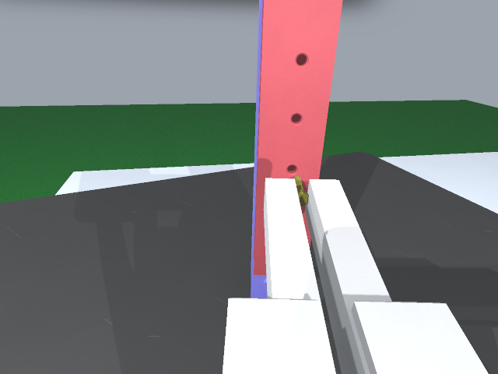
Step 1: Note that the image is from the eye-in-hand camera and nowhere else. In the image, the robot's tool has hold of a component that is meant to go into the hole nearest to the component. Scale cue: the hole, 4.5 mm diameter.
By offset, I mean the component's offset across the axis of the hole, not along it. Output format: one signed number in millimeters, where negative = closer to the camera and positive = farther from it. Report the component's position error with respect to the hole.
4
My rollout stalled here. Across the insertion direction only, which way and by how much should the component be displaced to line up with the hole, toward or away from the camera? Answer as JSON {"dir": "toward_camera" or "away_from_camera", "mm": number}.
{"dir": "toward_camera", "mm": 4}
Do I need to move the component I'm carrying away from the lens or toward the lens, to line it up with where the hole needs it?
I need to move it toward the lens.
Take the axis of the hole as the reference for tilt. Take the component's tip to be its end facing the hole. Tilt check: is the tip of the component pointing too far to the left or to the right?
right
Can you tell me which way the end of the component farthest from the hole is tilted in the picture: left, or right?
Left
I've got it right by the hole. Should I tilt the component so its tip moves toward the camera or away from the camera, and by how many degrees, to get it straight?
Tip toward the camera, 5.0°
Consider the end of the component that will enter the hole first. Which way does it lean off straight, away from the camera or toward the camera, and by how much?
Away from the camera, 5.0°
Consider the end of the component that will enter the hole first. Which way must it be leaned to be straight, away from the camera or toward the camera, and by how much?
Toward the camera, 5.0°
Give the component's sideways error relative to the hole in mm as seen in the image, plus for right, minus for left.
+1 mm
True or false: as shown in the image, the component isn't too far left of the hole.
True
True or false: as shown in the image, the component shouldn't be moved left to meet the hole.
False
